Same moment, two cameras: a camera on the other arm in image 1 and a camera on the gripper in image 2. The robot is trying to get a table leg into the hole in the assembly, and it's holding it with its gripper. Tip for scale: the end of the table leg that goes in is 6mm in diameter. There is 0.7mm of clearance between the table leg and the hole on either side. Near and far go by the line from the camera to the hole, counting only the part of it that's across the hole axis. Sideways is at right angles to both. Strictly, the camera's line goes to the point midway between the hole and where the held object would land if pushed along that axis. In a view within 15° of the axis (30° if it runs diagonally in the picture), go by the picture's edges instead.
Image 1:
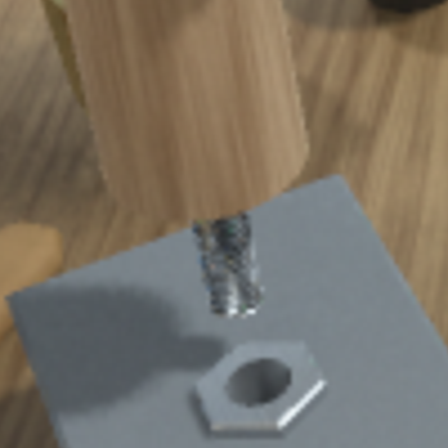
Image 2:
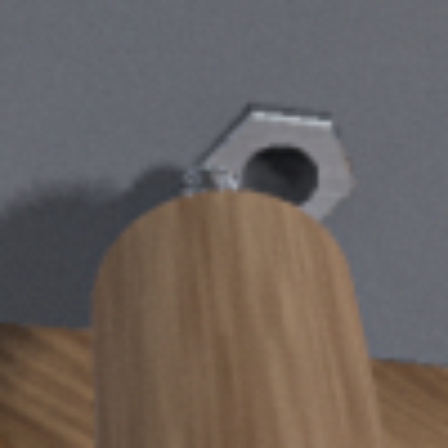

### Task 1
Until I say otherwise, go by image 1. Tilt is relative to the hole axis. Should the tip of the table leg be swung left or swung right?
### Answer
It should be swung right.

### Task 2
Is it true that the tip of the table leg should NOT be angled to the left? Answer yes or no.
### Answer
yes

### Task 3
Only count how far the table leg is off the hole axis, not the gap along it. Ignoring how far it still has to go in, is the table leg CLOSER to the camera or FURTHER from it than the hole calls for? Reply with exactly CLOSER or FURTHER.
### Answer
FURTHER

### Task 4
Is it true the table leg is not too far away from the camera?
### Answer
No

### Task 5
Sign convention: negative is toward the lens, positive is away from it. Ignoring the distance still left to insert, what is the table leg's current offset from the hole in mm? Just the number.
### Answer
7.1
